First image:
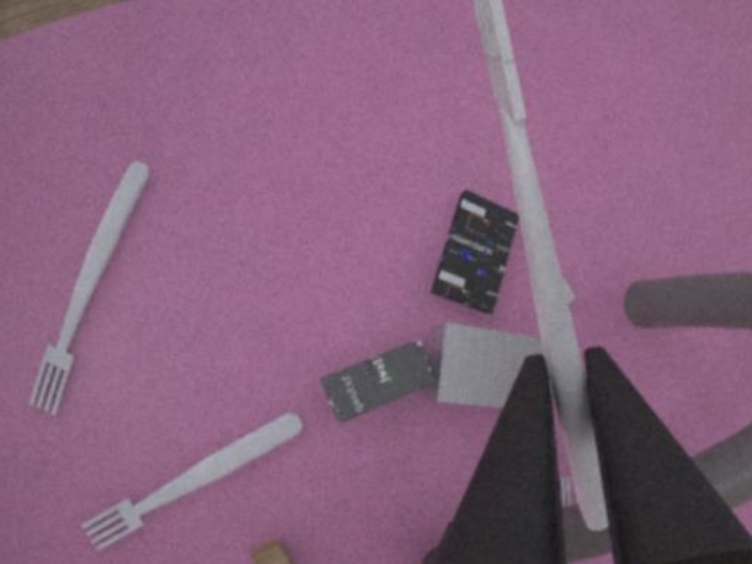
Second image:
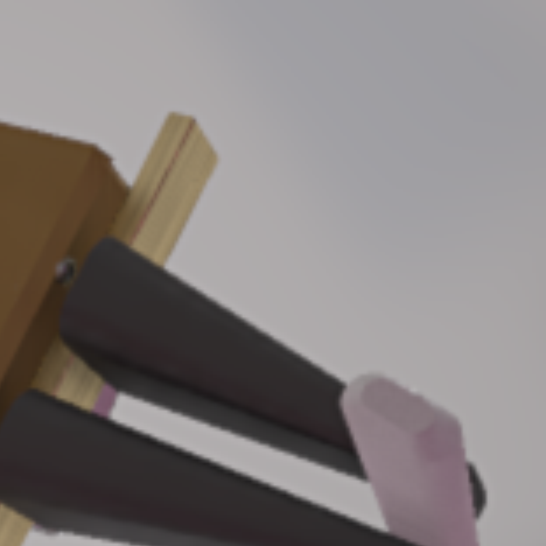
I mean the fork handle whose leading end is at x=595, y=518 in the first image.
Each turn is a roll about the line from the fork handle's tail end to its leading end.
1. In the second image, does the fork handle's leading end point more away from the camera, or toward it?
Toward
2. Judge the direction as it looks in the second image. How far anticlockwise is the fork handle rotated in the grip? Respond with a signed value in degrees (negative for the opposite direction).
-12
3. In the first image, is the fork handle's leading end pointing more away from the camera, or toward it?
Away
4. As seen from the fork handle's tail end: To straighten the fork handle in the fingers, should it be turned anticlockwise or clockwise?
Clockwise
